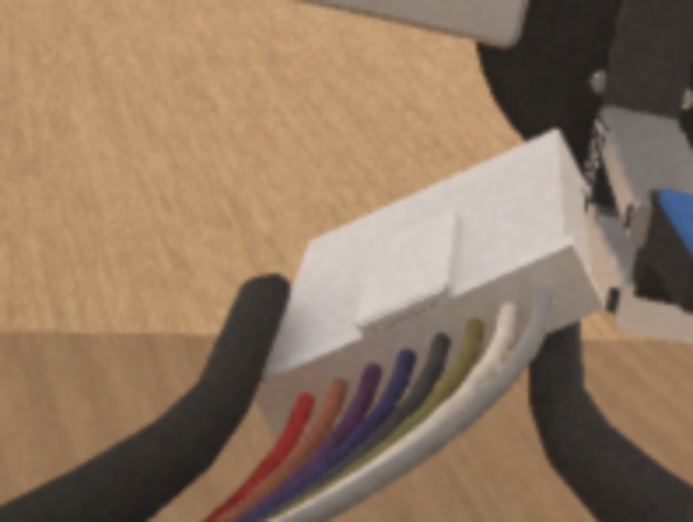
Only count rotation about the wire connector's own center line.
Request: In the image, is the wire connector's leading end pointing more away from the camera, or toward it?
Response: away
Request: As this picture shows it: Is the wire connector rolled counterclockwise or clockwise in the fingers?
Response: counterclockwise
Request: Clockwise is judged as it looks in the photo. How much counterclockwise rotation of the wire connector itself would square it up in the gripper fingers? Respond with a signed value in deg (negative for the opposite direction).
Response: -26
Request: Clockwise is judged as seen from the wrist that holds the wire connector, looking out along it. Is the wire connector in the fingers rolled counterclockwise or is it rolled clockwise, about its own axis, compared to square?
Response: counterclockwise
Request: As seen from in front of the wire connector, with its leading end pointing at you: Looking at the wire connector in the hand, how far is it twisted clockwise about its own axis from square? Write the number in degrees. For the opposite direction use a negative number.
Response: 26
